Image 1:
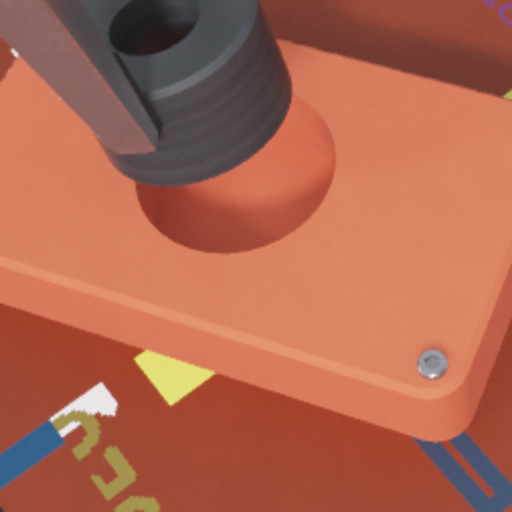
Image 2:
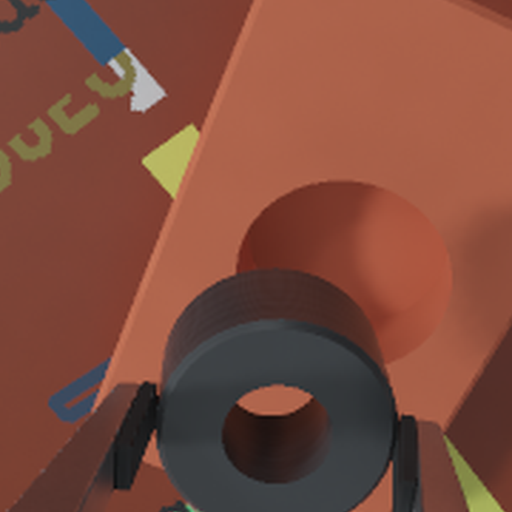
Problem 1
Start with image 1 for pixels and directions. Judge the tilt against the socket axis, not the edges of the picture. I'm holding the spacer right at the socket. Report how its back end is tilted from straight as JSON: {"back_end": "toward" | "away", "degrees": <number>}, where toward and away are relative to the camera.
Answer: {"back_end": "away", "degrees": 10.2}
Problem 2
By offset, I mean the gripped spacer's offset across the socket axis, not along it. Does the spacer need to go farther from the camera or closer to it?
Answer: Farther from the camera, by 8 mm.
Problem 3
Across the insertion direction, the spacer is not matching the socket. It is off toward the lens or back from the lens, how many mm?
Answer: Toward the lens, 8 mm.
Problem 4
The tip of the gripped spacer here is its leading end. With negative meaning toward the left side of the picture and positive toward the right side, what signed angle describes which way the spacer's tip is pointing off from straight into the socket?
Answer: +5.4°
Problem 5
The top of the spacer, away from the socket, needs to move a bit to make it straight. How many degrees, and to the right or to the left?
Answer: 5.4° to the right
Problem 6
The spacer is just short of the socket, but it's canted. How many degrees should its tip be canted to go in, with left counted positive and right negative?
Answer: +5.4°
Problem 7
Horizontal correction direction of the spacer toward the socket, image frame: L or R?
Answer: R
